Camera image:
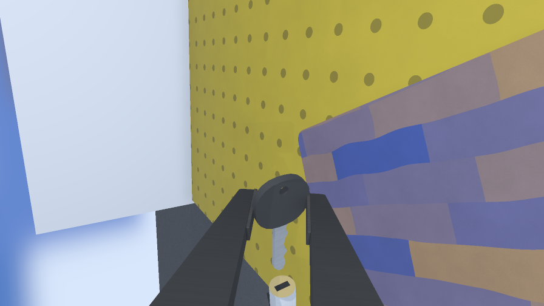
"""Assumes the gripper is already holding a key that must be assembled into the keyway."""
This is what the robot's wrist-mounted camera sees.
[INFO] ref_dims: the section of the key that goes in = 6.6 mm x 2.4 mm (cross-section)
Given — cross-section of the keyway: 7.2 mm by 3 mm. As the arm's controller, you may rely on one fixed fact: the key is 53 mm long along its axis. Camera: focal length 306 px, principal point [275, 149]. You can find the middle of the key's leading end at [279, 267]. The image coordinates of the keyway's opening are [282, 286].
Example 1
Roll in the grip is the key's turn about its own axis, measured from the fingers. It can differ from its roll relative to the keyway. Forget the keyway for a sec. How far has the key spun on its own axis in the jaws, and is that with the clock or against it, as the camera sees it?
31 degrees against the clock
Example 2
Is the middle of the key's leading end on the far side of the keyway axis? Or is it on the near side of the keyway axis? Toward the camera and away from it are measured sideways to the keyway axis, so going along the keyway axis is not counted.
Far side
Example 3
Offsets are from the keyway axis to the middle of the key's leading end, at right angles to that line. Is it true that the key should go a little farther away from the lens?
No
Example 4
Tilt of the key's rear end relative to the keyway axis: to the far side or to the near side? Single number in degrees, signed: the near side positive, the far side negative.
8
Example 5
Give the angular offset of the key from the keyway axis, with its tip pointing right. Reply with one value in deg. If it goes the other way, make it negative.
-2
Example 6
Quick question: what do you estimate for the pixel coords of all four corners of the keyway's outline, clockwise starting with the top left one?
[274, 286], [287, 280], [290, 285], [277, 291]
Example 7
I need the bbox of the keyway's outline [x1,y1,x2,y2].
[274, 280, 290, 291]
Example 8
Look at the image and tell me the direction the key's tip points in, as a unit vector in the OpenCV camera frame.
[-0.01, 0.83, 0.55]
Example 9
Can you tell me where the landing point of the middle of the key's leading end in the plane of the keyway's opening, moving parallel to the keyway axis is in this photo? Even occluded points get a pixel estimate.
[280, 283]
